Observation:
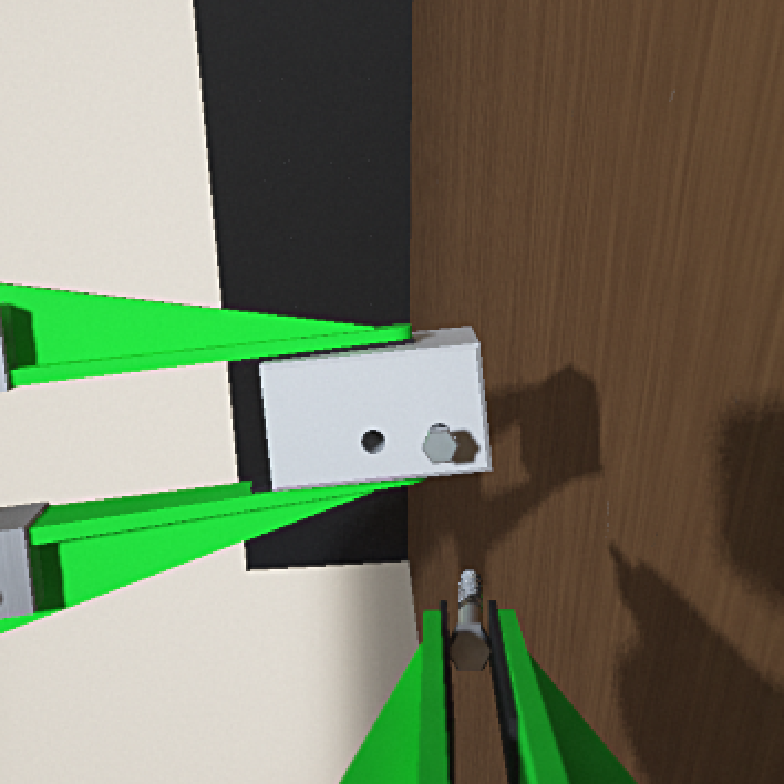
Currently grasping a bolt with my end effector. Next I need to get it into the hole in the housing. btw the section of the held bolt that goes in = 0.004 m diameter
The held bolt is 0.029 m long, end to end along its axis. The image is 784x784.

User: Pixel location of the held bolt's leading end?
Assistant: [471, 580]
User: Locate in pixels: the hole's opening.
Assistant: [373, 441]
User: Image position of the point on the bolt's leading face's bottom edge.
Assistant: [471, 591]
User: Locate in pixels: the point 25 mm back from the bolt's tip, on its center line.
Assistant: [469, 639]
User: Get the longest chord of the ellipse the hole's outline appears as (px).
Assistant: 24 px
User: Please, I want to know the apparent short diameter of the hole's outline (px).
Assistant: 24 px
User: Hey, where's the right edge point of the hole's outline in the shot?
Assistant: [385, 441]
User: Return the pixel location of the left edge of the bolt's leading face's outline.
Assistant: [459, 580]
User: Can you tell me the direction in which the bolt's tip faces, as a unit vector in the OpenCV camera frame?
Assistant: [0.07, -0.05, 1.00]
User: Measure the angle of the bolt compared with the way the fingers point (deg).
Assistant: 3°
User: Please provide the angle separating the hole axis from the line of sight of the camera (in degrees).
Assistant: 12°
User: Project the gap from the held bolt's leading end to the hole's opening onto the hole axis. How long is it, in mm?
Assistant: Hard to tell when looking along the axis: roughly 6 to 27 mm. A side view would settle it.
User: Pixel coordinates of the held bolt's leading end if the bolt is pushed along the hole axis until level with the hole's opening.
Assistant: [466, 543]
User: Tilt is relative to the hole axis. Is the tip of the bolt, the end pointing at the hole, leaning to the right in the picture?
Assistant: Yes
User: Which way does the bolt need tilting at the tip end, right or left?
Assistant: Left
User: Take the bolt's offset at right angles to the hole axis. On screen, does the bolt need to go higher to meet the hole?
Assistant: Yes
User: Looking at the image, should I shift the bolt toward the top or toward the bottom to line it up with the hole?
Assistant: Shift it toward the top of the image.
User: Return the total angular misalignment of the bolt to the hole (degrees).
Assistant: 3°
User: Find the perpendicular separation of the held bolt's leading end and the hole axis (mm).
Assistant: 27 mm
